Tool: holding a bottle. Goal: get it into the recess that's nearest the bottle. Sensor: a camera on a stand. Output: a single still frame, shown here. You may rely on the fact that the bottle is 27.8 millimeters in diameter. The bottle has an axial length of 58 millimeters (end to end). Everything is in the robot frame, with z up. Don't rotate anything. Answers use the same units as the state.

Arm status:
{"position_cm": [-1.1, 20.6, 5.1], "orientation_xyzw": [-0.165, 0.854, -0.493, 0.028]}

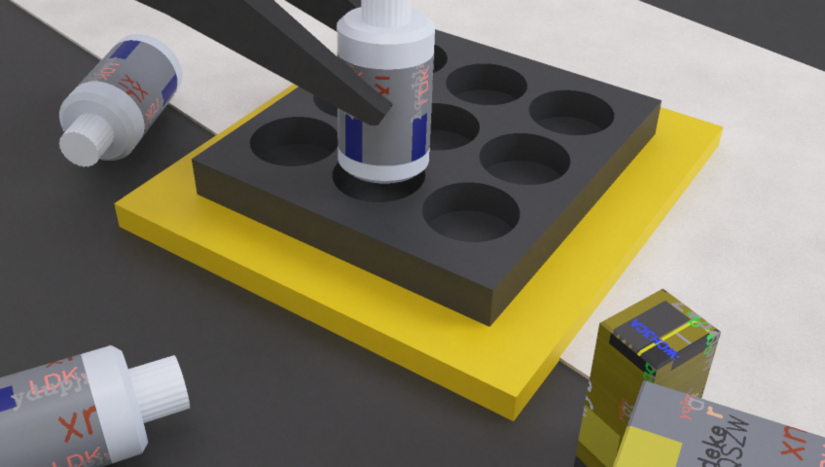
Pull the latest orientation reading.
[-0.165, 0.854, -0.493, 0.028]
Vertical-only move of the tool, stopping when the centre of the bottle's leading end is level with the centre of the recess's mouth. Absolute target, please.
[-1.1, 20.6, 4.7]
